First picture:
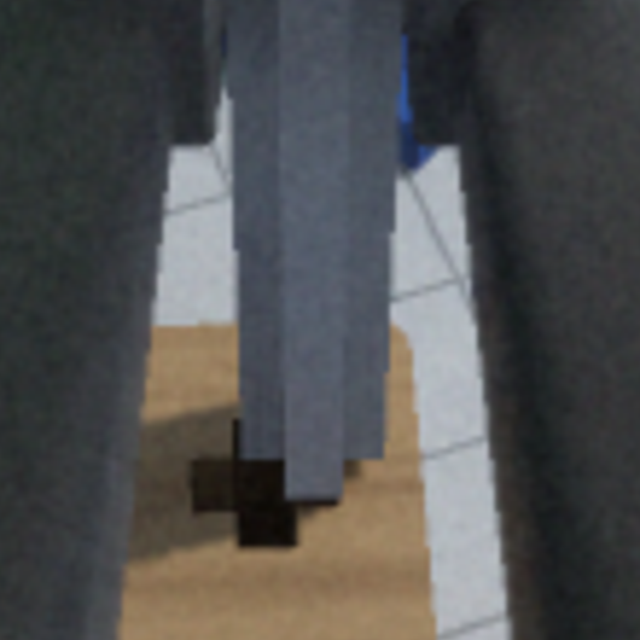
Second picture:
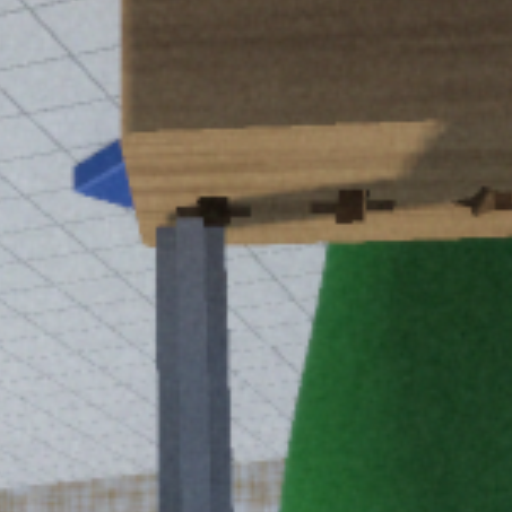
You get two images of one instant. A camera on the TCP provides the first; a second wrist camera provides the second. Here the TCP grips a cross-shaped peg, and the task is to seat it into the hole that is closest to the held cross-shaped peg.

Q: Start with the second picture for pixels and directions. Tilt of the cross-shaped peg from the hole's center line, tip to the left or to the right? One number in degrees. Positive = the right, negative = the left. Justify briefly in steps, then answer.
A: Tip at (190, 228)
30 mm back along its center line: (194, 468)
If it were straight, that would be at (194, 468)
The difference has a component of 0.0 px to the left
At about 8.66 px/mm, that's 0.0 / 8.66 = 0.0 mm
Its tail end leans asin(0.0 / 30) = 0° that way
So: 0

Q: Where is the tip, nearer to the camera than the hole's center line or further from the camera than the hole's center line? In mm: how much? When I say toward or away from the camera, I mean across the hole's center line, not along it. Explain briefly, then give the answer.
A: The second picture: tip at (190, 228), hole at (213, 211)
The first picture: tip at (313, 439), hole at (264, 482)
Let g be the gap along the axis, d the offset away from the second picture's camera, and s the offset to the right in the second picture
s ≈ -2.9 mm
In the second picture it looks 2.0 mm out along the axis: 0.92 g + 0.39 d = 2.0
In the first picture it looks 2.5 mm out along the axis: 0.5 g + 0.87 d + 0.02 s = 2.5
Solving: g = 1.2 mm, d = 2.2 mm
So: further, 2.2 mm

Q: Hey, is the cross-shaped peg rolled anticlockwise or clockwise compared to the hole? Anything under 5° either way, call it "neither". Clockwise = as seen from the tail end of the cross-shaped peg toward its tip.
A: neither

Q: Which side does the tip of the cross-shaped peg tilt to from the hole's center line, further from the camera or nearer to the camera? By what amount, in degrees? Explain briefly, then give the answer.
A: If it were straight, the cross-shaped peg would be seen about 68° from end-on
It's seen about 68° from end-on
Its tail end leans 68 - 68 = 0°
So: 0°
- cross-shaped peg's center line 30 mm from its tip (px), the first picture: (313, 134)
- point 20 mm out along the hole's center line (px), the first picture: (259, 294)
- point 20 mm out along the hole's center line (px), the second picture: (218, 369)
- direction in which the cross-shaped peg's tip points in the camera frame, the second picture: [-0.02, -0.94, 0.34]
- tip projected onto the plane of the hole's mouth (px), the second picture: (189, 219)
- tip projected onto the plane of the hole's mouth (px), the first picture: (313, 449)
